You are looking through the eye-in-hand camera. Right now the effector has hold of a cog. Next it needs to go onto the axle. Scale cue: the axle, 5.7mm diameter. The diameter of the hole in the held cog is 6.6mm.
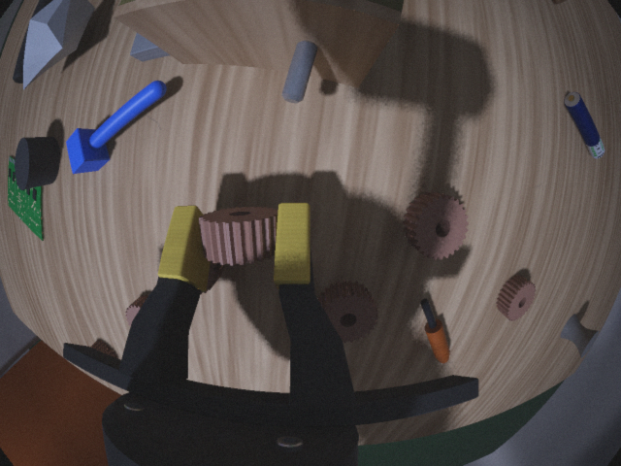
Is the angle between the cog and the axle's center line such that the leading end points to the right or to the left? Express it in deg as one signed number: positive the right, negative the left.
-13
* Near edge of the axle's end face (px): (292, 99)
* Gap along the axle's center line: 33.3 mm
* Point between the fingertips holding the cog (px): (243, 218)
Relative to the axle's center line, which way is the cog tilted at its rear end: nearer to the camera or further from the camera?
Nearer
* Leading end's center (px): (239, 213)
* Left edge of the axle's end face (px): (284, 99)
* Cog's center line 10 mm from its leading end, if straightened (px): (235, 244)
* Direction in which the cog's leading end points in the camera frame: [0.00, -0.96, -0.27]
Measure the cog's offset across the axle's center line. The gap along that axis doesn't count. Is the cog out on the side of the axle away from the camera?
Yes
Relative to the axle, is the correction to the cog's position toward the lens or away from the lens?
Toward the lens
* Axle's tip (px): (291, 101)
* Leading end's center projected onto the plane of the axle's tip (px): (264, 101)
